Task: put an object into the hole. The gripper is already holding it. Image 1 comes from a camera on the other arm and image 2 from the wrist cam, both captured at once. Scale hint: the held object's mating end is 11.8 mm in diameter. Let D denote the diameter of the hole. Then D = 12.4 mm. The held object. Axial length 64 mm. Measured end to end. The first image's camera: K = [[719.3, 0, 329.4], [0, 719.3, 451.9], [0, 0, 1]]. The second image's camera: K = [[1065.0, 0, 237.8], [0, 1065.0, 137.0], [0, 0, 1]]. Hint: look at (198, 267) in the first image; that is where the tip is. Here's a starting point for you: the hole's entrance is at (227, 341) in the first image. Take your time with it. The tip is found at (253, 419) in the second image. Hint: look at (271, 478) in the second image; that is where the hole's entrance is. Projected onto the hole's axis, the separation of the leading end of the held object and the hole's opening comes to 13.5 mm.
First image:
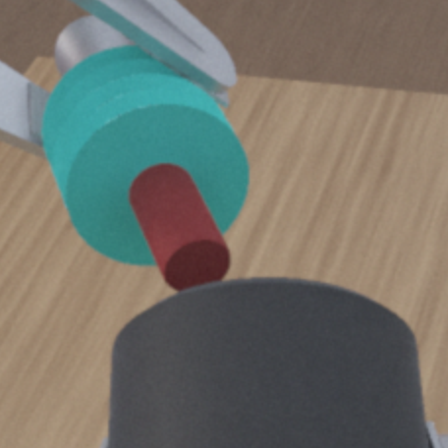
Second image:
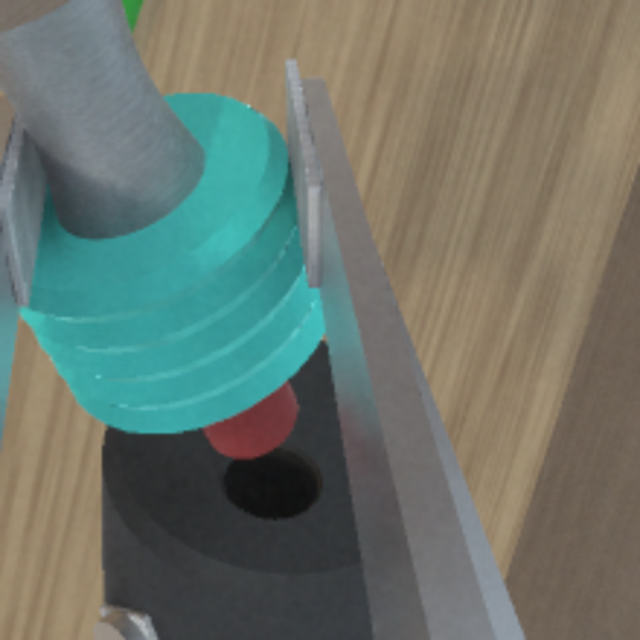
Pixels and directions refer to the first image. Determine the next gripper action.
Tilt the object's rear end 19° right and 14° to the near side, pivoting on its tip. Shift the object 4.6 mm right. Then push it straight in.
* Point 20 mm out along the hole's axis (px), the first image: (226, 233)
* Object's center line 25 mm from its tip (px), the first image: (153, 174)
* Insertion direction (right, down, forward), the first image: [0.06, 0.94, -0.32]
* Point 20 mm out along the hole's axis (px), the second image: (282, 362)
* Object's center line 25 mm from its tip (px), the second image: (180, 279)
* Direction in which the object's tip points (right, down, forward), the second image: [0.33, 0.77, 0.55]
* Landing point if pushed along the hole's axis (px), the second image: (246, 496)
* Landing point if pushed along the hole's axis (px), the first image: (198, 342)
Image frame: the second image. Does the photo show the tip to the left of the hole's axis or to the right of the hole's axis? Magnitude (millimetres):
3.0 mm left
